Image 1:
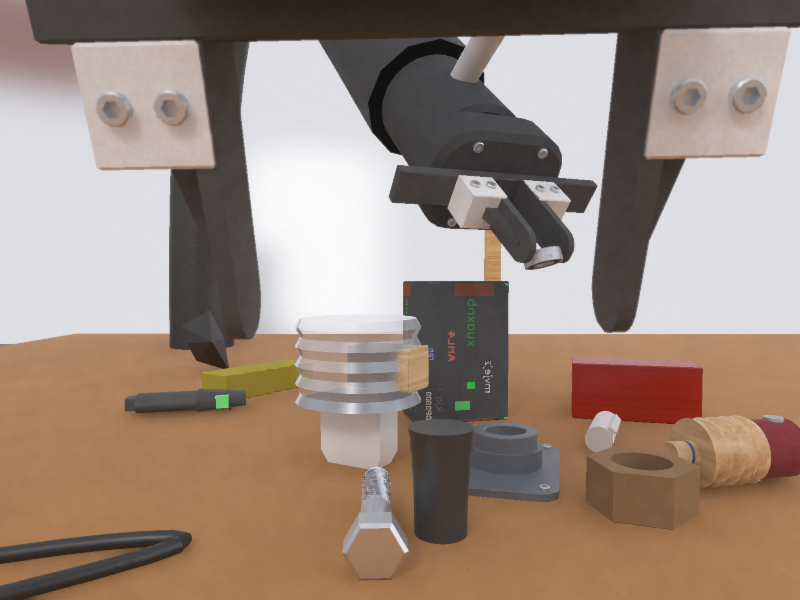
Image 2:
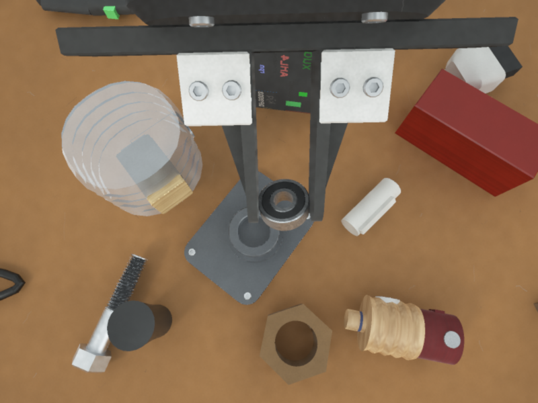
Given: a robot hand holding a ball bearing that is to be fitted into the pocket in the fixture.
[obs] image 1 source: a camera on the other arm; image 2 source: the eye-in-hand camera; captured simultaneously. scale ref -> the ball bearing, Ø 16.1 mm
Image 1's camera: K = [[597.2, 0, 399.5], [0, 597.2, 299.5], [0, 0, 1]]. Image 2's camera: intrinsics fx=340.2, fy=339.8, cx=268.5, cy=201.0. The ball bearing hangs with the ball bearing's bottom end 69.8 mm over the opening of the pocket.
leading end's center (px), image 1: (544, 264)
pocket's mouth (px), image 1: (505, 429)
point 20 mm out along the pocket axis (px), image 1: (505, 382)
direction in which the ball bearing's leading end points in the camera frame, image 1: [0.20, 0.97, -0.16]
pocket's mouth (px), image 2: (253, 230)
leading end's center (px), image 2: (284, 208)
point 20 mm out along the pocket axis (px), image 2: (251, 221)
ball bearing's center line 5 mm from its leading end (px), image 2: (283, 200)
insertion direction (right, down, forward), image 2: [0.01, 0.28, 0.96]
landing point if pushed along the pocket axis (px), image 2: (280, 243)
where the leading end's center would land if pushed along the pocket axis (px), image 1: (542, 430)
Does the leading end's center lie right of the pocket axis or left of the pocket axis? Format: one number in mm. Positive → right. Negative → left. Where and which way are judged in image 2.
14.0
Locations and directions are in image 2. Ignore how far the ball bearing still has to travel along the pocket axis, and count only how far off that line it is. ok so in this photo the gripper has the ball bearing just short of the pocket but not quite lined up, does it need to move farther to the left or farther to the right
farther to the left
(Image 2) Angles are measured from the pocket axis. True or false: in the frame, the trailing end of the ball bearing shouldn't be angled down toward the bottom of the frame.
False
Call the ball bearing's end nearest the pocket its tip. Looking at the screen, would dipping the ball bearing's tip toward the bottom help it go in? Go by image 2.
No
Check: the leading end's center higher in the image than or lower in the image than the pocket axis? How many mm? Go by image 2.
lower, 7.0 mm
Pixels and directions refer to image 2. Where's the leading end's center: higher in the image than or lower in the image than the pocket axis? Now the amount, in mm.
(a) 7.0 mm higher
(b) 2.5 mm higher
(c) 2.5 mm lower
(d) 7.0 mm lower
d
